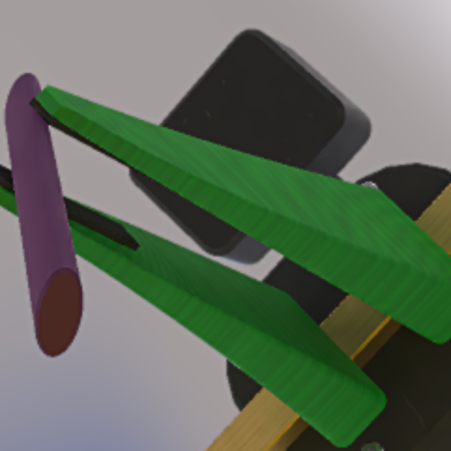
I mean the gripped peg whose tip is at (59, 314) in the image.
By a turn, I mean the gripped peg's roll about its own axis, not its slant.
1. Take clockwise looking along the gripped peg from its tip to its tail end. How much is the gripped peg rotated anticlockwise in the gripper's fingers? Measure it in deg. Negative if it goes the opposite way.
31
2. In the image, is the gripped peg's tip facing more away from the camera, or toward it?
toward
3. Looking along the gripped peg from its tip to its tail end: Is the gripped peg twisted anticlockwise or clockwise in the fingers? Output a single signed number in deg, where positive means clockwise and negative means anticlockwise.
-31
